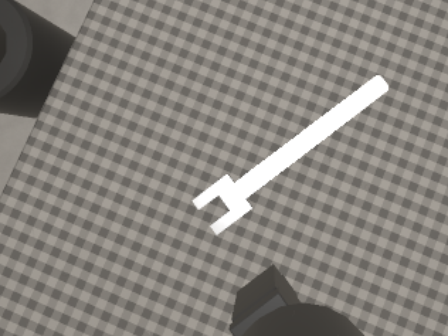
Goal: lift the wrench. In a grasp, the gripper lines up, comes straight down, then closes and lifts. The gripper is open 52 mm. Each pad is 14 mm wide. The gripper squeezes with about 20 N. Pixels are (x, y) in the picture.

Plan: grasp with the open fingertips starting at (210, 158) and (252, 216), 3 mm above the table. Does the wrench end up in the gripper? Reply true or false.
true
